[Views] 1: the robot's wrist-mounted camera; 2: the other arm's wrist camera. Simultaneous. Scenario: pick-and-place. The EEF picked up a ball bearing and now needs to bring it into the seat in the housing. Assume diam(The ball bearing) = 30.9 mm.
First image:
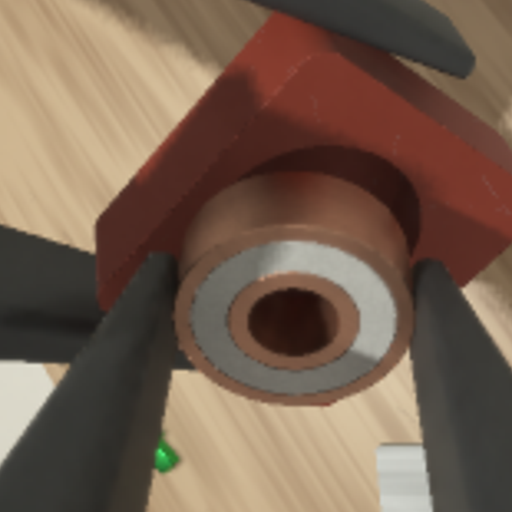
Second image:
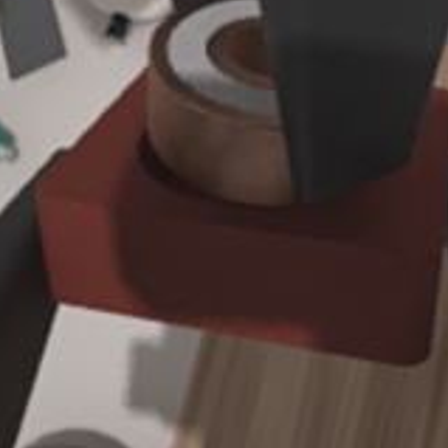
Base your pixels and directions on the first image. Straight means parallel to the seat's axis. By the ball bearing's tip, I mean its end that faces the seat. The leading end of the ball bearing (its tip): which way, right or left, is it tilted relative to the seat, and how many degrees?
Right, 11°
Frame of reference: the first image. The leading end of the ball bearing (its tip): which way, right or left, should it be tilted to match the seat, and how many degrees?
Left, 11°
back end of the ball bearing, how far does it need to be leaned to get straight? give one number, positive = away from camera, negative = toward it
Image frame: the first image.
+4°
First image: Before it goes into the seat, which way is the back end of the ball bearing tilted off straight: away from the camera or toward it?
The back end is tilted 4° toward the camera.
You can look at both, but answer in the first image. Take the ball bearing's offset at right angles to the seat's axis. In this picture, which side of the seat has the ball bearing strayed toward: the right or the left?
It has strayed toward the left.
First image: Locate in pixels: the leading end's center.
(294, 264)
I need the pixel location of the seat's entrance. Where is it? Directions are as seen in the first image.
(313, 238)
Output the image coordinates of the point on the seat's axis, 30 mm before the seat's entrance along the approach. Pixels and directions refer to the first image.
(367, 401)
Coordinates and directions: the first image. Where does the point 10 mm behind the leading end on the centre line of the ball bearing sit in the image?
(293, 315)
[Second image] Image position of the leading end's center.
(266, 123)
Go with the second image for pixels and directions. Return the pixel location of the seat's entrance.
(252, 144)
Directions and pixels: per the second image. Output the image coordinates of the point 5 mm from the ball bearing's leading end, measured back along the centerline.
(269, 92)
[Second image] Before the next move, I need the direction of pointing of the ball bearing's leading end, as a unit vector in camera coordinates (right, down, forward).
[-0.07, 0.81, 0.58]
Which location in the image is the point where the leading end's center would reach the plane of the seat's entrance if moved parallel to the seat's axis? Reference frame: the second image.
(265, 156)
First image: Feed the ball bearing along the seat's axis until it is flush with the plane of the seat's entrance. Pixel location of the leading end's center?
(287, 242)
